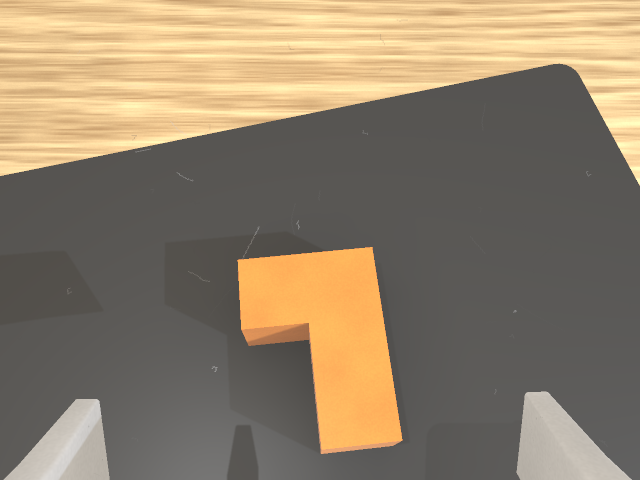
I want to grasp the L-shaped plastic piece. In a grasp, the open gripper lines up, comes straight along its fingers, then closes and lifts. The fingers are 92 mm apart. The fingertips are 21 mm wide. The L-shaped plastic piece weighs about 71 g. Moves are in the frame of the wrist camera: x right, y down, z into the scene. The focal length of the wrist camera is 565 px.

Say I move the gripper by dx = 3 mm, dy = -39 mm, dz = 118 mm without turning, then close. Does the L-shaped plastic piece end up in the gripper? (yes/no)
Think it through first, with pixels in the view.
Open fingertips: (216, 252) and (430, 249)
Their height above the table: 15 mm
Way in: clear.
The fingers overlap it by 24 mm from their tips.
Width at the pads: 54 mm
Once gripped, the pads press on it head-on.
Weight: about 71 g
Center of mass: (327, 336)
The pads can hold that.
Answer: yes

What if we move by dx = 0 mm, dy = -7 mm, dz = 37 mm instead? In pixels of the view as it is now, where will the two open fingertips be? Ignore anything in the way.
(153, 372) and (475, 367)
